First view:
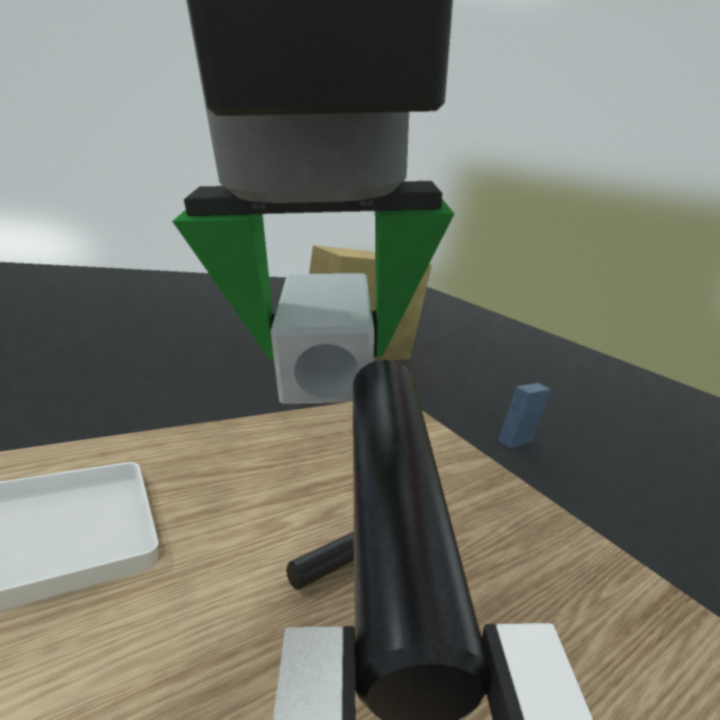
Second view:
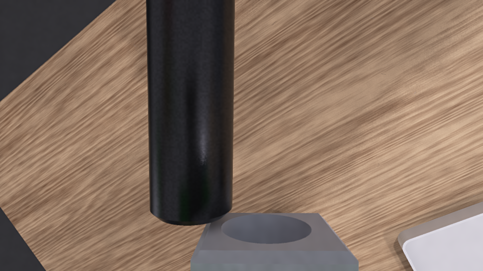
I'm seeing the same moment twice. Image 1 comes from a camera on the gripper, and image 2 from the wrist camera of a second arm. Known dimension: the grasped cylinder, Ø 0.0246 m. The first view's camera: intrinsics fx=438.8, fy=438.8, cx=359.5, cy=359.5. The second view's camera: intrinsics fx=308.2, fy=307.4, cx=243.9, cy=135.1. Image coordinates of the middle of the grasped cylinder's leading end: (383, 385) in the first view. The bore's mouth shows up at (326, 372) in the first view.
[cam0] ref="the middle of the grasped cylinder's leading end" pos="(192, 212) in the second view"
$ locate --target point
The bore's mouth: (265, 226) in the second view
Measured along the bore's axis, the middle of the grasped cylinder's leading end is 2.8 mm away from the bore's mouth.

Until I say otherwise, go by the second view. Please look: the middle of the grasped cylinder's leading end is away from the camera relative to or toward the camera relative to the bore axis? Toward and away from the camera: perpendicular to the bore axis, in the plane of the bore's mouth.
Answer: away
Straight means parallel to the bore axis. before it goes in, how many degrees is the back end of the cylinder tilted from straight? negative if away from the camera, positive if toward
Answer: +4.6°
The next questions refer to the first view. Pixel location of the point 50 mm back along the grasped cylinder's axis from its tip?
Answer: (394, 470)
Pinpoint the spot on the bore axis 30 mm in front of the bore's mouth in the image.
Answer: (324, 420)
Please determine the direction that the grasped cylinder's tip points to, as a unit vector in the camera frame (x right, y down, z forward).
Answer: [-0.02, -0.45, 0.89]
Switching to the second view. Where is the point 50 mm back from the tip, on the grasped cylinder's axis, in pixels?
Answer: (191, 44)
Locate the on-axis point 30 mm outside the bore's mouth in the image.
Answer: (266, 122)
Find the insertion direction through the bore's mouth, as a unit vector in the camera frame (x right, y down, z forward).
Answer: [0.00, 1.00, 0.03]
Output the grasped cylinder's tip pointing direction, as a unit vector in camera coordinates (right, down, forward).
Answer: [-0.02, 0.99, 0.11]
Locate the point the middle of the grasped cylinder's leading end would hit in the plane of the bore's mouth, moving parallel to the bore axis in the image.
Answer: (192, 221)
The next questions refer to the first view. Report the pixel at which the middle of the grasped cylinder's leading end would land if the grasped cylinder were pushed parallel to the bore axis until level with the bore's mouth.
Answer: (382, 381)
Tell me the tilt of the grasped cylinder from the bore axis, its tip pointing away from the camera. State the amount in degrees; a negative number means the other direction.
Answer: 4.6
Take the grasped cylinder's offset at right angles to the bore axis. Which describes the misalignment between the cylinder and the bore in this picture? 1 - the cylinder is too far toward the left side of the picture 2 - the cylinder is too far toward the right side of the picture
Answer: 2
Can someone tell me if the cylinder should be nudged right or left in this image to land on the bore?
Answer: It should be nudged left.
